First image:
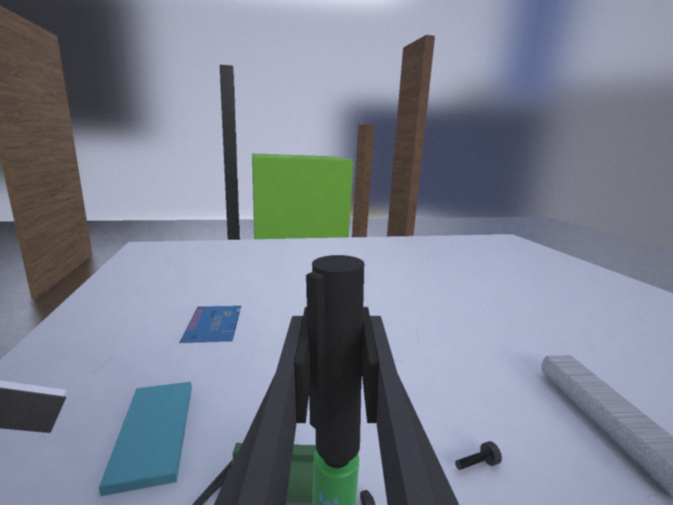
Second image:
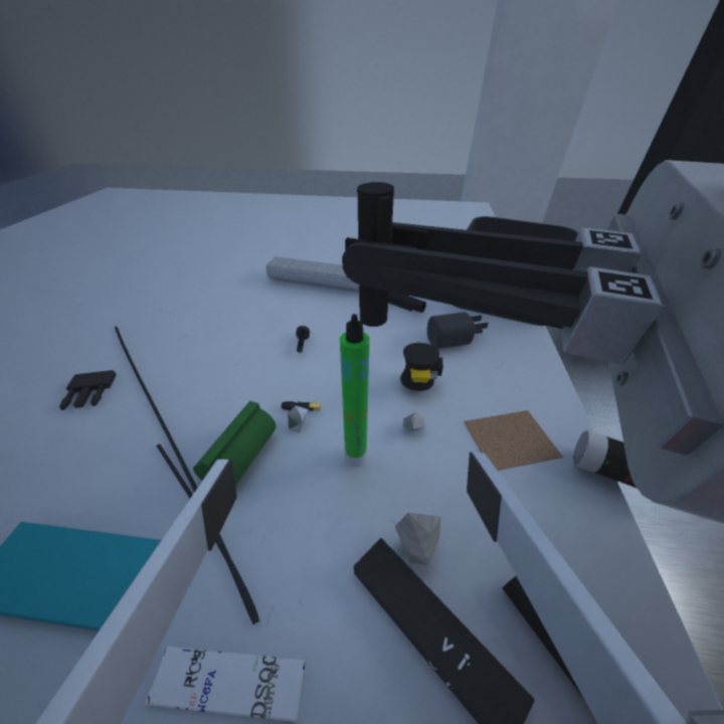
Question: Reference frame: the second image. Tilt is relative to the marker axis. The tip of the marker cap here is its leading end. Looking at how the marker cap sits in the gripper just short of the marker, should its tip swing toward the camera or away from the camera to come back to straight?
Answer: Its tip should swing 2° toward the camera.
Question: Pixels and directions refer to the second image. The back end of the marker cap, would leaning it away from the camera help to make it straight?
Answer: Yes
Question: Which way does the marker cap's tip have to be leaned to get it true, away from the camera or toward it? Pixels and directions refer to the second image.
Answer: Toward
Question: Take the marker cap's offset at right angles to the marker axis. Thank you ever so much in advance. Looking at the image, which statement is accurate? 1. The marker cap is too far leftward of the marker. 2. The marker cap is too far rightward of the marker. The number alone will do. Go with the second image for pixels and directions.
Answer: 2
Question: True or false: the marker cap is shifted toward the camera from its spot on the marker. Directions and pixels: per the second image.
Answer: True
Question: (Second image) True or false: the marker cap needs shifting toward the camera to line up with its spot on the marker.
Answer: False
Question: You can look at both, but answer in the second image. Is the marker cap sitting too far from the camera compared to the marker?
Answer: No
